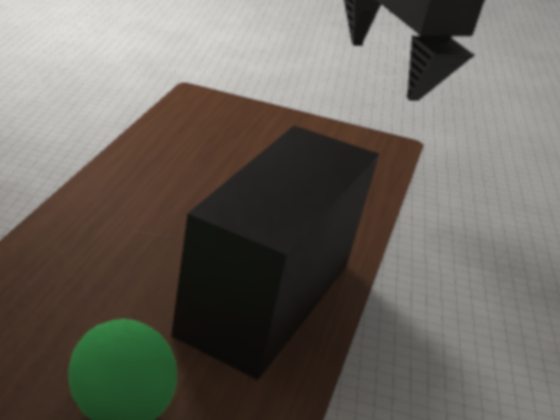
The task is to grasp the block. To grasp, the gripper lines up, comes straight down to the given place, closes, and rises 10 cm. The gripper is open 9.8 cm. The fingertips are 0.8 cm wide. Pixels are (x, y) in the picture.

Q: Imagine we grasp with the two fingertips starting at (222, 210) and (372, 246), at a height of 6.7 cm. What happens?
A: It's held firmly, and lifts cleanly.
